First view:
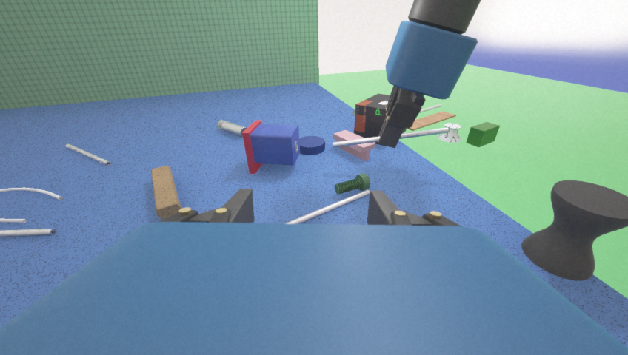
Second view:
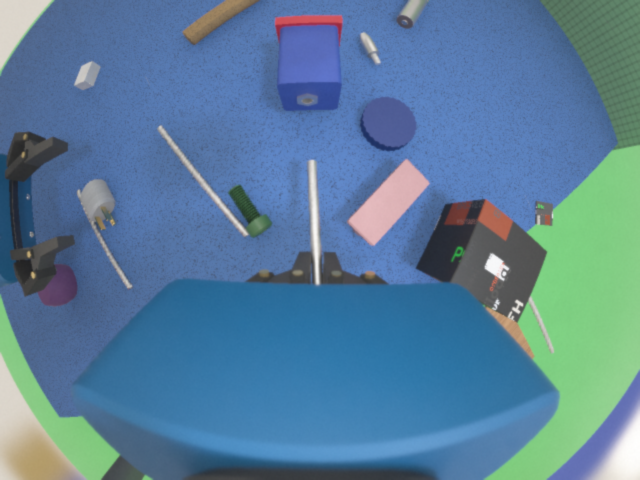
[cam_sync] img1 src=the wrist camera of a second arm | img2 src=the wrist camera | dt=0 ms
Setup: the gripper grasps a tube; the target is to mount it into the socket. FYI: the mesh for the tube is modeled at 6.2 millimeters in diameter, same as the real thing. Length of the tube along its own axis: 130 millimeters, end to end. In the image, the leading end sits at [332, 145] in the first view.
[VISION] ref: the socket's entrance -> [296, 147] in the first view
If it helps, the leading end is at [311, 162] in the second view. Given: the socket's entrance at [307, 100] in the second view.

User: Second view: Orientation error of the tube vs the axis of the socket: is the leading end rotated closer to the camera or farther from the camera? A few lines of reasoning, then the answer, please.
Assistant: If it were straight, the tube would be seen about 76° from end-on
It's seen about 66° from end-on
Its back end leans 76 - 66 = 10° closer to the camera, so its leading end points farther from the camera
Answer: Farther
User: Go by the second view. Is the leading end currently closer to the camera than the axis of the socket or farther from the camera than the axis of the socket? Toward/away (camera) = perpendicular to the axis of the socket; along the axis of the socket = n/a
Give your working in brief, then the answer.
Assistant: The second view: leading end at [311, 162], socket at [307, 100]
The first view: leading end at [332, 145], socket at [296, 147]
Let g be the gap along the axis, d the offset away from the second view's camera, and s the offset to the right in the second view
s ≈ 2.2 mm
In the second view it looks 37.7 mm out along the axis: 0.88 g + 0.47 d = 37.7
In the first view it looks -4.8 mm across the axis (down is positive): 0.91 d - 0.41 s = -4.8
Solving: g = 45.1 mm, d = -4.3 mm
Answer: Closer
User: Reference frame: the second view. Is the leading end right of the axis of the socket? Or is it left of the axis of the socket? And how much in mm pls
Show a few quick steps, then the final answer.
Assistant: Leading end at [311, 162], socket at [307, 100]
Gap along the axis ≈ 45.0 mm
Pushed straight in, it lands at [310, 98]
Its miss has a component of 3.4 px right
Scale that way ≈ 1.52 px/mm
Offset = 3.4 / 1.52 = 2.2 mm
Answer: 2.2 mm right
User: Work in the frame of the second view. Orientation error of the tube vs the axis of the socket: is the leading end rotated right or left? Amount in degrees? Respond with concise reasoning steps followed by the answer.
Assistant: Leading end at [311, 162]
50 mm back along its center line: [315, 243]
If it were straight, that would be at [313, 243]
The difference has a component of 2.1 px right
At about 1.7 px/mm, that's 2.1 / 1.7 = 1.2 mm
Its back end leans asin(1.2 / 50) = 1° that way, so its leading end points left
Answer: 1° left
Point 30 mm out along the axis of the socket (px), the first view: [320, 148]
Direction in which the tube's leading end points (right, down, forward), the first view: [-0.97, 0.10, 0.22]
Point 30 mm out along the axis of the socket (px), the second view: [307, 141]
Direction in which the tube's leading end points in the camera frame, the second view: [-0.05, -0.99, 0.11]
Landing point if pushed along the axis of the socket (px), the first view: [297, 143]
